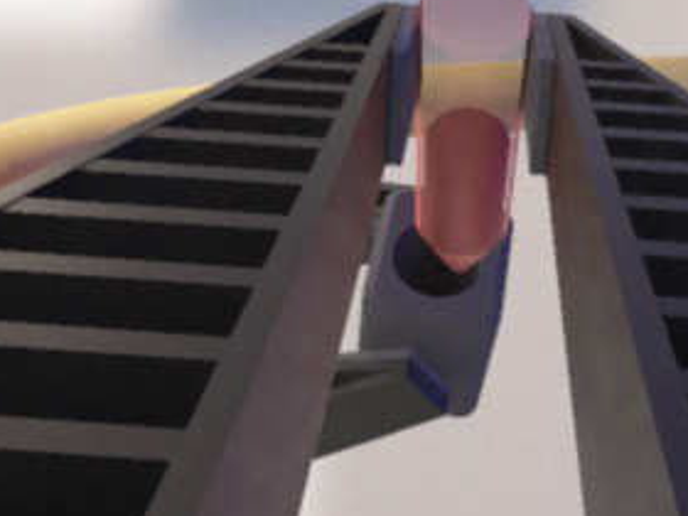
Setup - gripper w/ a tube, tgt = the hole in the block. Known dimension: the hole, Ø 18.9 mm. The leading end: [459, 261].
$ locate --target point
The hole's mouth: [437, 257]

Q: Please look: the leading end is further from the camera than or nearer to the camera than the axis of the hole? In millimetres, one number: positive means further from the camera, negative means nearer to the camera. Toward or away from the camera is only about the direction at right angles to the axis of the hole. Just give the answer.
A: -7.1

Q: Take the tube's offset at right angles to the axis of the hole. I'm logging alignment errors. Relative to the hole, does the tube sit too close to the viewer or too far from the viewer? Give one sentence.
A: It sits too close to the viewer.

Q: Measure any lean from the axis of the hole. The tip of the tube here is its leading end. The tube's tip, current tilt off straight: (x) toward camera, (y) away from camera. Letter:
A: y

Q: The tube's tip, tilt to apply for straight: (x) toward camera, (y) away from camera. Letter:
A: x
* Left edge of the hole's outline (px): [392, 248]
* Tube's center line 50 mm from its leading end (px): [470, 90]
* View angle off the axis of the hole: 34.2°
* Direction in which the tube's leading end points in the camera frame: [-0.04, 0.70, 0.71]
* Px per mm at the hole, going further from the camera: 4.1
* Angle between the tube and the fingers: 60.6°
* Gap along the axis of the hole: 10.4 mm
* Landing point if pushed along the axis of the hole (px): [453, 291]
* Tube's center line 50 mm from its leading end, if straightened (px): [495, 84]
